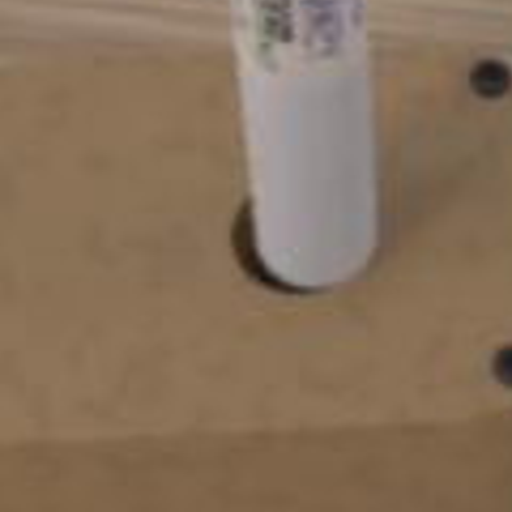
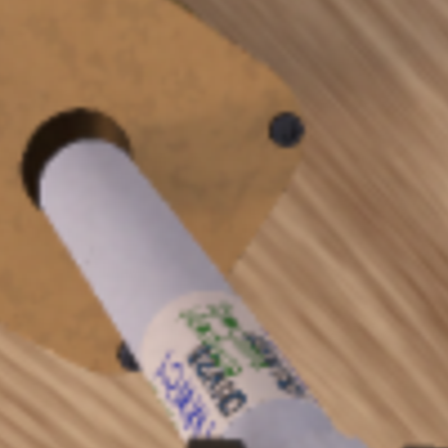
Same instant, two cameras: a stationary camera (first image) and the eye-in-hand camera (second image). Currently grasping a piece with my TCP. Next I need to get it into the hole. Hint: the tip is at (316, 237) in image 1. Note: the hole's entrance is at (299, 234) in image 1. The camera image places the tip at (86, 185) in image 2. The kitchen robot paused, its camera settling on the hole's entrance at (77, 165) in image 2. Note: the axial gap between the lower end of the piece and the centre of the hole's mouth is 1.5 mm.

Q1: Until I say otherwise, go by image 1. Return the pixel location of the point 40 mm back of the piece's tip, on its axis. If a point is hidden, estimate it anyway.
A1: (302, 49)
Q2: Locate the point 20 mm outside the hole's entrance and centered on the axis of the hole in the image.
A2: (294, 133)
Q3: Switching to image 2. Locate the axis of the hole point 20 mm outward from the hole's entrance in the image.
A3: (132, 221)
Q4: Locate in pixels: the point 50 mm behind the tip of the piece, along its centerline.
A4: (222, 380)
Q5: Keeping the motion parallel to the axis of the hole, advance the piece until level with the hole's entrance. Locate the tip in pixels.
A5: (82, 181)
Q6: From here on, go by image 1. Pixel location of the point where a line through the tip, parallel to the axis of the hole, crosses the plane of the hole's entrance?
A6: (317, 245)
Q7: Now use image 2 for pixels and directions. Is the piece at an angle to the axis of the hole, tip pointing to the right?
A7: yes
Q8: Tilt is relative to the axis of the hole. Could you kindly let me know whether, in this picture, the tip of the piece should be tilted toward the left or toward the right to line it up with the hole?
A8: The tip should be tilted toward the left.
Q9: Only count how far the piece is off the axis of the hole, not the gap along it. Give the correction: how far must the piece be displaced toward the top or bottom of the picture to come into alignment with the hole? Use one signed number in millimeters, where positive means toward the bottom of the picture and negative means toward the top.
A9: -2.1 mm
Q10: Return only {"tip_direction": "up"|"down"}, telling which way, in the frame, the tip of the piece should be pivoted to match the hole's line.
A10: {"tip_direction": "down"}
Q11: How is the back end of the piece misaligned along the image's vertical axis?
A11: Tilted down
